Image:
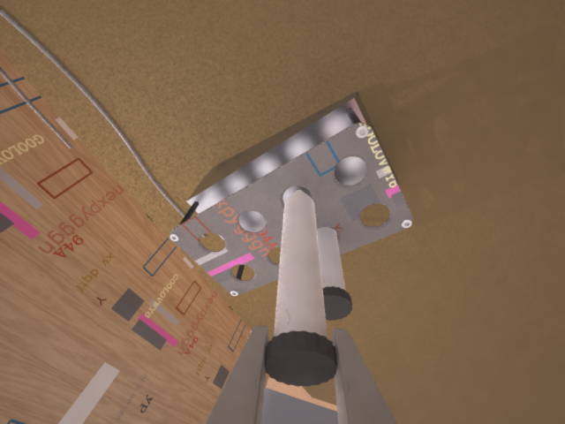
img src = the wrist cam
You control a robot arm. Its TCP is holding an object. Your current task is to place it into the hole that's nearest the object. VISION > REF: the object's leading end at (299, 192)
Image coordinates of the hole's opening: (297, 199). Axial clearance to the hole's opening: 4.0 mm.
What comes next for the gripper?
Move the object 1 mm left and 8 mm away from the camera. Then push it straight in.
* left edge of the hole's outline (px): (282, 199)
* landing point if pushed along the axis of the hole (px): (299, 189)
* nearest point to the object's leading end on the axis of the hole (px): (297, 203)
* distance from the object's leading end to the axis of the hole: 8 mm
